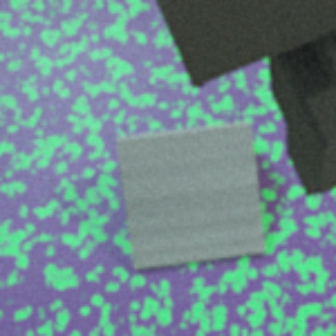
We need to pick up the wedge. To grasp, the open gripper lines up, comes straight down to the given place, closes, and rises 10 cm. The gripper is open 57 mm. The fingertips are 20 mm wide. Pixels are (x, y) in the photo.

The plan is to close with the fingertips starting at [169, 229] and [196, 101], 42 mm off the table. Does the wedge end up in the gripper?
No
